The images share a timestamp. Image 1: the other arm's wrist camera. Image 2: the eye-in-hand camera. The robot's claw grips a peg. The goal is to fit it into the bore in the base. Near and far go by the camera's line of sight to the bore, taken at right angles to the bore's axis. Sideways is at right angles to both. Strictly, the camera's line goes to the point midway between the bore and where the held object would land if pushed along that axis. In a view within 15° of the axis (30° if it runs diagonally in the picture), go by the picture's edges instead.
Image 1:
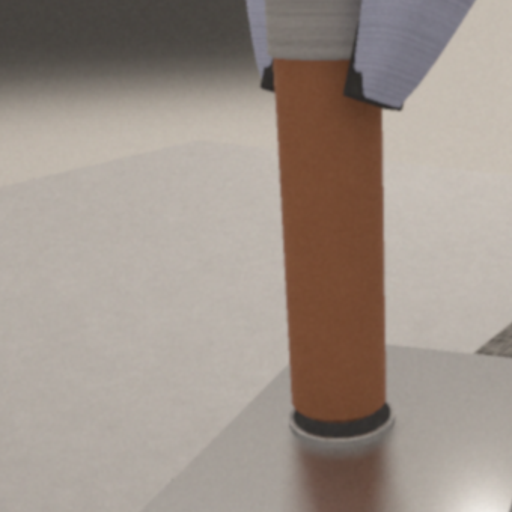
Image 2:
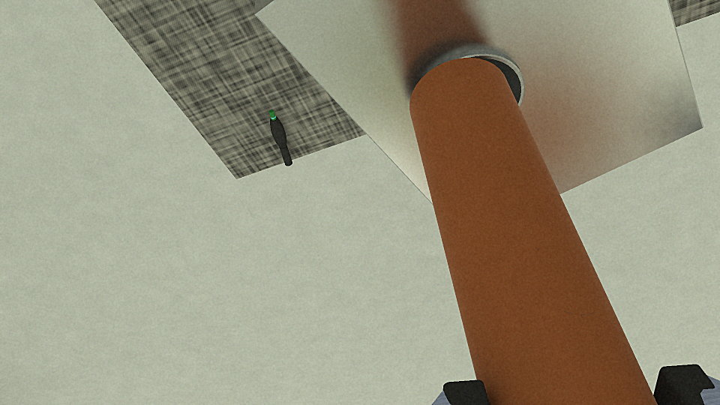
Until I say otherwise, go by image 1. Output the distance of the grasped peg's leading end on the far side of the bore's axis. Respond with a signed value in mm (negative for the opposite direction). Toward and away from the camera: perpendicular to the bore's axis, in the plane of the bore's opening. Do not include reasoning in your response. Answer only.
5.4
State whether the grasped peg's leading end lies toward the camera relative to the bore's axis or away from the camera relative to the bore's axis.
away
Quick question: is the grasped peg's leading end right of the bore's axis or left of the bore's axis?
left
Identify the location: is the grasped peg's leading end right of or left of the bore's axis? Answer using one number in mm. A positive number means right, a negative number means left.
-0.8
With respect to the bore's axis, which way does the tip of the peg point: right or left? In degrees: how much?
left, 1°
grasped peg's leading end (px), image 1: [339, 403]
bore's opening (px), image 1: [342, 413]
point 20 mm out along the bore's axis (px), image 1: [339, 354]
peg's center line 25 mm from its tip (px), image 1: [336, 330]
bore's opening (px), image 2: [471, 100]
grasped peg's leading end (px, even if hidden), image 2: [457, 96]
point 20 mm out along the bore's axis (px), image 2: [487, 144]
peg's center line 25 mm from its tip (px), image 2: [476, 152]
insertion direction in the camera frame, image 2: [-0.10, -0.74, 0.67]
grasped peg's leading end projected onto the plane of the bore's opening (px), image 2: [456, 95]
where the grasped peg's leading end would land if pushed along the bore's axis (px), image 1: [339, 405]
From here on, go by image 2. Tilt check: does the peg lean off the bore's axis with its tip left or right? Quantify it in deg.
0°
